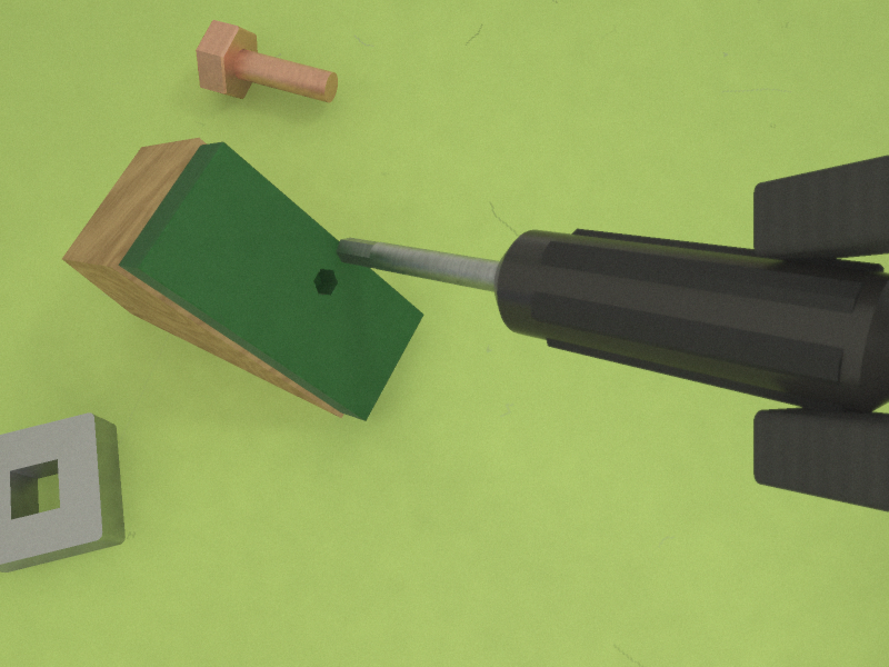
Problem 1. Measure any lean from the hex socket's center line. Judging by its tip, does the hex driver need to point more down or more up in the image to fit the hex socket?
down

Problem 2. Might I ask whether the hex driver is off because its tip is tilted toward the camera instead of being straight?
Yes

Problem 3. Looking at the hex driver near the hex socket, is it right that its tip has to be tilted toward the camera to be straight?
No

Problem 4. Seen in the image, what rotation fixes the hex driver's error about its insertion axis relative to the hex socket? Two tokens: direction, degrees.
clockwise 14

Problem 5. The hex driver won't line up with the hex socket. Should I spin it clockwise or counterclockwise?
Spin it 14° clockwise.

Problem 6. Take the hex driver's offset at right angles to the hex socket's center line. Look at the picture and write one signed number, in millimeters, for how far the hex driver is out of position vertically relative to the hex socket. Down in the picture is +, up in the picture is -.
-6.7 mm

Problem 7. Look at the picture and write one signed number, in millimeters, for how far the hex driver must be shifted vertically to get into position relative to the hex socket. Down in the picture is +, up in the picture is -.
+6.7 mm

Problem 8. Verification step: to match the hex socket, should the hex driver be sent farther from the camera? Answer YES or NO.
NO

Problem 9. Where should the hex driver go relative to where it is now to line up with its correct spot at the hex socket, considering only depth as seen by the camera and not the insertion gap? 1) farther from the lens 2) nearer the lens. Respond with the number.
2
